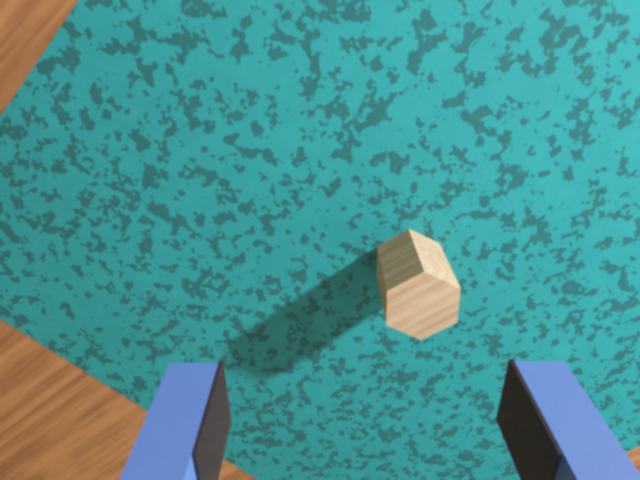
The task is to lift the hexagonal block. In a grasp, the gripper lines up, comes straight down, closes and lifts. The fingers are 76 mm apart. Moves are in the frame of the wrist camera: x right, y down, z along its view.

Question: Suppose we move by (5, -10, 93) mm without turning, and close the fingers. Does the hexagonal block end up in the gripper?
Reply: No

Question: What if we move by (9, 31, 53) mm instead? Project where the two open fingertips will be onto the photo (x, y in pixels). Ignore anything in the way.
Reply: (277, 425) and (471, 425)

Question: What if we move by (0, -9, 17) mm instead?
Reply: (238, 345) and (480, 343)

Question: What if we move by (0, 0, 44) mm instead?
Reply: (251, 352) and (456, 351)

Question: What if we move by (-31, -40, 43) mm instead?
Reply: (168, 246) and (373, 244)

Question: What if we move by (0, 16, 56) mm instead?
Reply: (255, 385) and (446, 384)

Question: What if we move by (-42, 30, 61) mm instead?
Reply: (153, 415) and (339, 414)
